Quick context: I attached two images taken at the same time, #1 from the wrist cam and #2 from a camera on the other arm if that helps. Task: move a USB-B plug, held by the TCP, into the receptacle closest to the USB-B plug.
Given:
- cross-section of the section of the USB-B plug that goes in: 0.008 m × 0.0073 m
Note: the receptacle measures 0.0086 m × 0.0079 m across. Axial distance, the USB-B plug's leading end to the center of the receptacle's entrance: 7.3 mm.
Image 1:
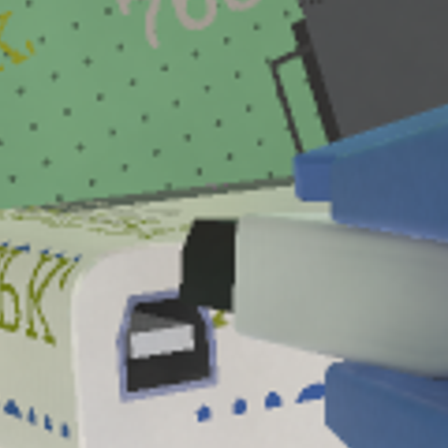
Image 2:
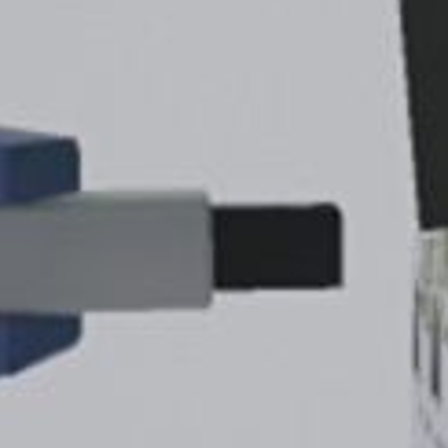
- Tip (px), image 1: (217, 259)
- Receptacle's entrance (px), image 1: (166, 342)
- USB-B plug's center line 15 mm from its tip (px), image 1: (324, 276)
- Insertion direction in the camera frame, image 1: [-0.46, 0.00, 0.89]
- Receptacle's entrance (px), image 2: (416, 329)
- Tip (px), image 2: (339, 244)
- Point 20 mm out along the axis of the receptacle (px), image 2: (204, 328)
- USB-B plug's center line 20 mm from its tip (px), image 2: (123, 248)
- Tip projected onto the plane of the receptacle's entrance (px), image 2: (418, 244)
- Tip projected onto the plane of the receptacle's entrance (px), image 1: (177, 253)
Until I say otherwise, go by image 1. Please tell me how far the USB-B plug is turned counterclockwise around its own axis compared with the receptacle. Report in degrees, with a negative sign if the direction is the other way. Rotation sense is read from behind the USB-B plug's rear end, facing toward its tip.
-6
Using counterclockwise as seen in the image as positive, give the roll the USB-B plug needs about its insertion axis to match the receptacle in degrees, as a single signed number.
6
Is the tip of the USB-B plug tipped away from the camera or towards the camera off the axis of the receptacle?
Towards
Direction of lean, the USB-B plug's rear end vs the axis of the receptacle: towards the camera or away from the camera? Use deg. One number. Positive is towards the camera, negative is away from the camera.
-5
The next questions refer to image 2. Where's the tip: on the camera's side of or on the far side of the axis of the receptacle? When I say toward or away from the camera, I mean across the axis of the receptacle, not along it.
Camera's side
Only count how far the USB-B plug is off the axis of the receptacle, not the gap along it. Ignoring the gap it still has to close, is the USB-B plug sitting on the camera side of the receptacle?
Yes
